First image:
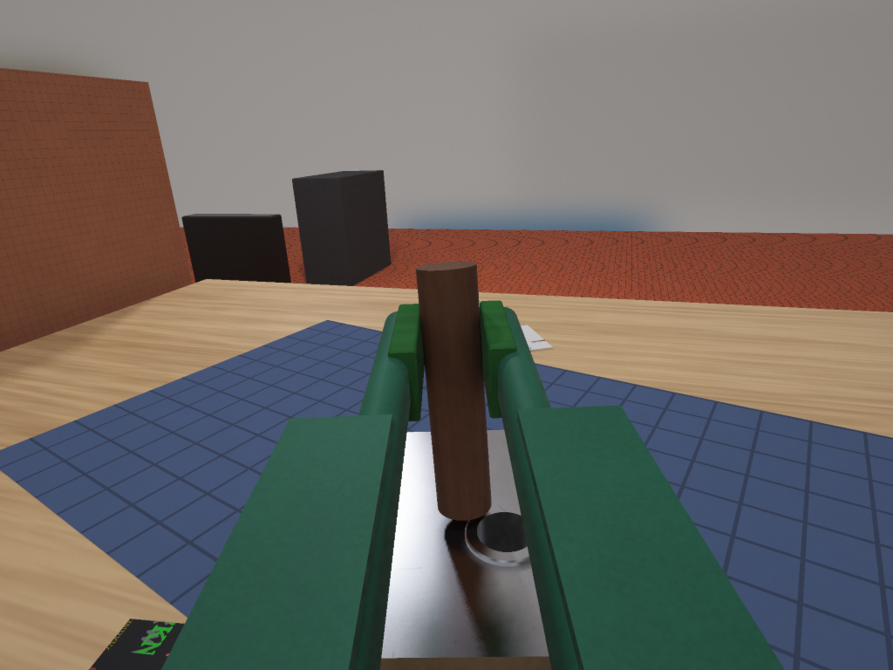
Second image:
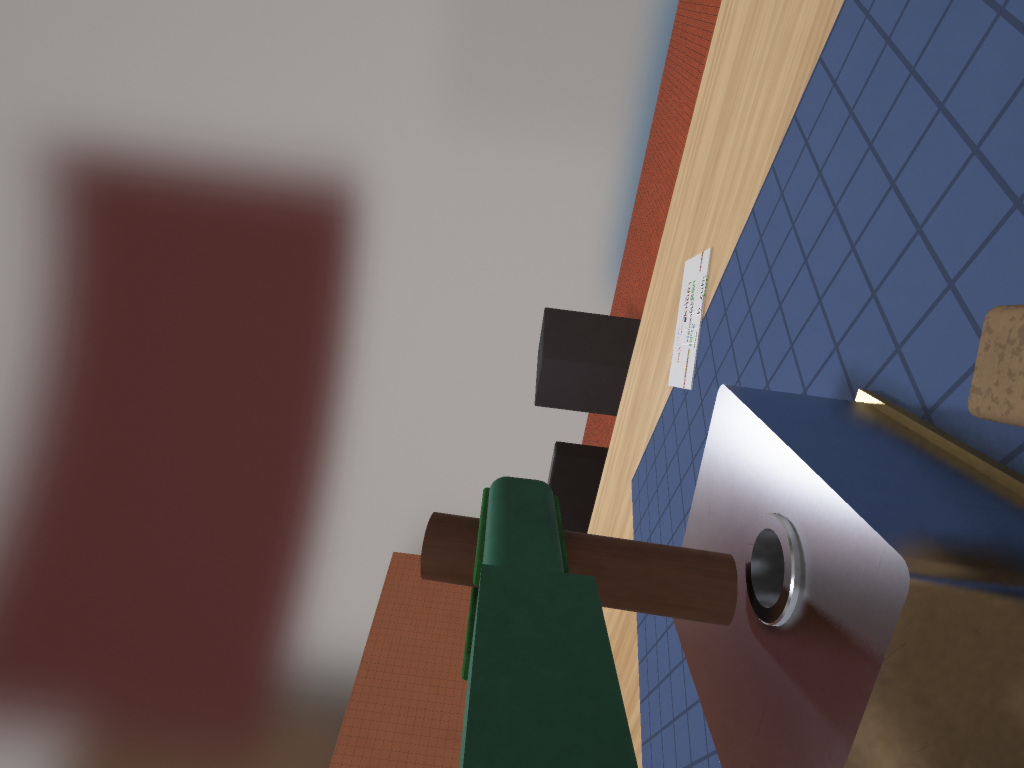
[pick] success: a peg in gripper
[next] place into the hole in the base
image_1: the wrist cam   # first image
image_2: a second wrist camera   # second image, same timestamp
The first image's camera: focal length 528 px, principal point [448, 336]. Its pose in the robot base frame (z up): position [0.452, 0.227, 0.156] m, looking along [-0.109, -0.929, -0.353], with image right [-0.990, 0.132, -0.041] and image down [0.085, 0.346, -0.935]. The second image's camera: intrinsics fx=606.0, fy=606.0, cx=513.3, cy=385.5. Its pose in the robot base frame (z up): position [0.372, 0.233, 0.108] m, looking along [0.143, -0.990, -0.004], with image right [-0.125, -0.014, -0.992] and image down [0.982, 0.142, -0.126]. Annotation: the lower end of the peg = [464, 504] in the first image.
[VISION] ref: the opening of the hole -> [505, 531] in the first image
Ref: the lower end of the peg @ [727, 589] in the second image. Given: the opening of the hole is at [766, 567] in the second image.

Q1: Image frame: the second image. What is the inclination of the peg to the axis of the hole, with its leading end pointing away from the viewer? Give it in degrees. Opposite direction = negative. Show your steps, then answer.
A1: If it were straight, the peg would be seen about 69° from end-on
It's seen about 75° from end-on
Its back end leans 75 - 69 = 6° away from the viewer, so its leading end points toward the viewer
=> -6
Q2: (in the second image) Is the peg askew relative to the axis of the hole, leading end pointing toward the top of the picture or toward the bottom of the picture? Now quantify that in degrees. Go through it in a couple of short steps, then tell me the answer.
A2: Leading end at [727, 589]
50 mm back along its center line: [519, 558]
If it were straight, that would be at [518, 563]
The difference has a component of 4.3 px toward the top of the picture
At about 4.31 px/mm, that's 4.3 / 4.31 = 1.0 mm
Its back end leans asin(1.0 / 50) = 1° that way, so its leading end points toward the bottom of the picture
=> Down, 1°
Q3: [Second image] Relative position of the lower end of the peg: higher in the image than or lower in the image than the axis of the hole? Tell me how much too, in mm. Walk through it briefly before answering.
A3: Leading end at [727, 589], hole at [766, 567]
Gap along the axis ≈ 3.6 mm
Pushed straight in, it lands at [742, 591]
Its miss has a component of 26.8 px toward the bottom of the picture
Scale that way ≈ 4.56 px/mm
Offset = 26.8 / 4.56 = 5.9 mm
=> Lower, 5.9 mm
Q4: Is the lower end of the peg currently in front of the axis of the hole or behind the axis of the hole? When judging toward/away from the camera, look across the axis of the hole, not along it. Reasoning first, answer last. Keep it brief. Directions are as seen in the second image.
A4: The second image: leading end at [727, 589], hole at [766, 567]
The first image: leading end at [464, 504], hole at [505, 531]
Let g be the gap along the axis, d the offset away from the second image's camera, and s the offset downward in the second image
s ≈ 5.9 mm
In the second image it looks 8.4 mm out along the axis: 0.91 g + 0.4 d - 0.01 s = 8.4
In the first image it looks -12.4 mm across the axis (right is positive): -0.59 d - 0.8 s = -12.4
Solving: g = 3.6 mm, d = 13.0 mm
=> Behind
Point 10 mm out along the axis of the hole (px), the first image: [505, 502]
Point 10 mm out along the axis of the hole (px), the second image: [721, 561]
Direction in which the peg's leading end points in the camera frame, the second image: [0.99, 0.12, -0.10]
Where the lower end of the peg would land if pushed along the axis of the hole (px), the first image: [464, 513]
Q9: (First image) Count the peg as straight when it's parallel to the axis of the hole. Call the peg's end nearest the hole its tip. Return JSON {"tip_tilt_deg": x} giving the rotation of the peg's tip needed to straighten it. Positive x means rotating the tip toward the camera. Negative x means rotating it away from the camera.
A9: {"tip_tilt_deg": -6}
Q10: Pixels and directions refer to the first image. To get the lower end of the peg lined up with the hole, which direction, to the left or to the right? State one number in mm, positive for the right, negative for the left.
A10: +12.0
